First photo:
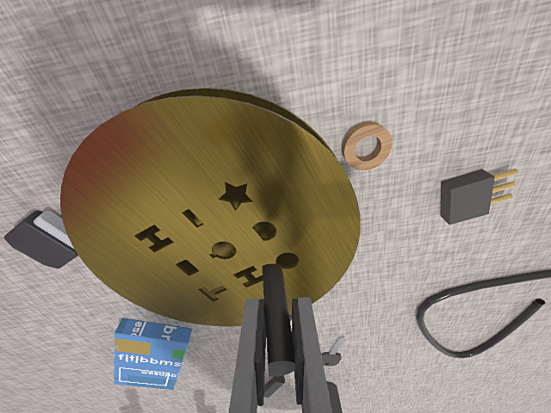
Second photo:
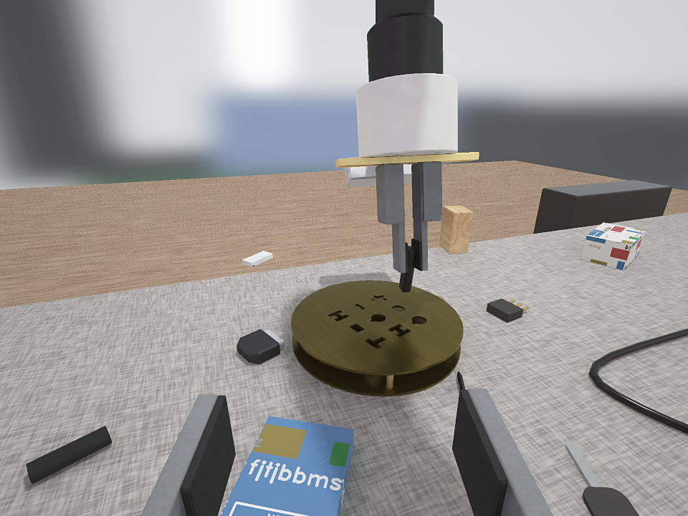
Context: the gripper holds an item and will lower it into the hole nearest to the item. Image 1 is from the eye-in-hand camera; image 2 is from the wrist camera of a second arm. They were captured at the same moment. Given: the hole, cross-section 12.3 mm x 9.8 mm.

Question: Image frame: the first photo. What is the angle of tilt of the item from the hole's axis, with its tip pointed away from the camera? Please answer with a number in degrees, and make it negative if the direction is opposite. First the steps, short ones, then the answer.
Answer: If it were straight, the item would be seen about 49° from end-on
It's seen about 51° from end-on
Its back end leans 51 - 49 = 2° away from the camera, so its tip points toward the camera
Answer: -2
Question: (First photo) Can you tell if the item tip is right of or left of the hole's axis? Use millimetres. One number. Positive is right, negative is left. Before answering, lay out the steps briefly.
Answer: Tip at (269, 272), hole at (264, 231)
Gap along the axis ≈ 22.1 mm
Pushed straight in, it lands at (269, 239)
Its miss has a component of 5.3 px right
Scale that way ≈ 1.98 px/mm
Offset = 5.3 / 1.98 = 2.7 mm
Answer: 2.7
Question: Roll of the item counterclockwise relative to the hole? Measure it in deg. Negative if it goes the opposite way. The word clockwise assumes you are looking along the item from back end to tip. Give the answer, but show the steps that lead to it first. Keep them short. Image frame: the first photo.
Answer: Across its tip, its midline runs from (259, 273) to (280, 271)
Matched to the hole, that would run from (261, 276) to (278, 268)
So it's rolled about 29° clockwise
Answer: -29
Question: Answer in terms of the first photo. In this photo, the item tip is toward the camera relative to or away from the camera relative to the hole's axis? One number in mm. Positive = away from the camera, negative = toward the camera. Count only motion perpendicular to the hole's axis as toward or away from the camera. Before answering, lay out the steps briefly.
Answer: The first photo: tip at (269, 272), hole at (264, 231)
The second photo: tip at (404, 289), hole at (398, 308)
Let g be the gap along the axis, d the offset away from the first photo's camera, and s the offset to the right in the first photo
s ≈ 2.7 mm
In the first photo it looks 17.8 mm out along the axis: 0.64 g + 0.77 d - 0.01 s = 17.8
In the second photo it looks 17.3 mm out along the axis: 0.87 g - 0.47 d + 0.15 s = 17.3
Solving: g = 22.0 mm, d = 4.8 mm
Answer: 4.8
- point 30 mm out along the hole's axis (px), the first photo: (263, 279)
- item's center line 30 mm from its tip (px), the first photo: (276, 342)
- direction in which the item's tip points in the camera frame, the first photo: [-0.10, -0.60, 0.80]
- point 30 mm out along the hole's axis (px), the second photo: (400, 278)
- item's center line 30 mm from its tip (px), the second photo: (409, 257)
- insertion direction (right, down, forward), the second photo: [0.00, 0.92, 0.38]
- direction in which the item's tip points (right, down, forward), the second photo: [-0.07, 0.91, 0.41]
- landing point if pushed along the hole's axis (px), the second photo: (402, 311)
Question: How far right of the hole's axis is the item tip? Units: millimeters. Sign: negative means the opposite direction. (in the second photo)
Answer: 4.1
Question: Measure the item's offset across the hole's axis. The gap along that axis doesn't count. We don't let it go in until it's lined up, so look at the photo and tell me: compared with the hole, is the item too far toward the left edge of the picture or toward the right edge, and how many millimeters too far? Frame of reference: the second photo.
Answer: Toward the right edge, 4.1 mm
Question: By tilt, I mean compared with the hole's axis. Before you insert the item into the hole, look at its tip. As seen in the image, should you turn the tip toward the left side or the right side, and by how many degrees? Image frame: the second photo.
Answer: The right side, 4 degrees
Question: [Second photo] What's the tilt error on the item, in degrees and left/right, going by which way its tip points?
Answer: 4° left
